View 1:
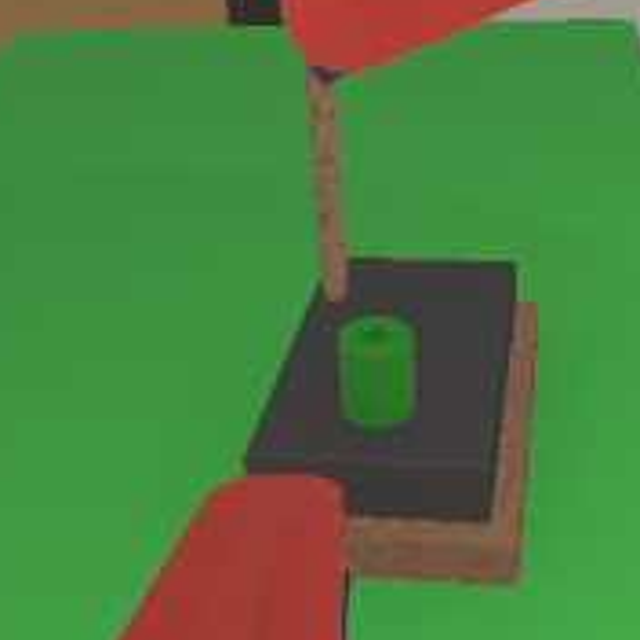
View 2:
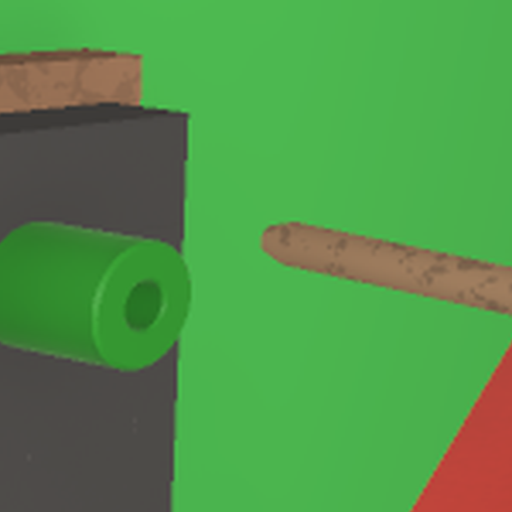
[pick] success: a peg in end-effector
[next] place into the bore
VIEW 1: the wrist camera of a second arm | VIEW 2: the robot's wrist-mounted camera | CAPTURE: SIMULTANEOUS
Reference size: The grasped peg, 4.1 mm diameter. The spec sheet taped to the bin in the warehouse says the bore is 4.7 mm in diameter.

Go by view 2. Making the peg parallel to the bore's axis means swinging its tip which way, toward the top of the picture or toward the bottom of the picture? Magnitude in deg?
Down, 2°
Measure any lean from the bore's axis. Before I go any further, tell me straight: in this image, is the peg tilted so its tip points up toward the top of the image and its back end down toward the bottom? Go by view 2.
Yes
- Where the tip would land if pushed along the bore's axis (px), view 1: (340, 355)
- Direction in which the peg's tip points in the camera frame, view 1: [0.03, 0.87, 0.49]
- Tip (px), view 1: (335, 297)
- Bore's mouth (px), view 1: (374, 333)
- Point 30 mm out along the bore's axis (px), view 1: (363, 161)
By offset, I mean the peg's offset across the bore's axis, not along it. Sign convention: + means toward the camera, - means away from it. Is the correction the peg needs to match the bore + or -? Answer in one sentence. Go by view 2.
The correction is +.
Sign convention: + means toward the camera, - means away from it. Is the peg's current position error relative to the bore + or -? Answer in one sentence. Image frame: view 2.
The error is -.
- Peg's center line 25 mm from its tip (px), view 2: (490, 286)
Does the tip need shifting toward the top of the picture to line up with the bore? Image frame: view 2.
No
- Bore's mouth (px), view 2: (146, 305)
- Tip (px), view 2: (270, 239)
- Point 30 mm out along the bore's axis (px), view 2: (405, 355)
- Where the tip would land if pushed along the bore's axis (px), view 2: (183, 224)
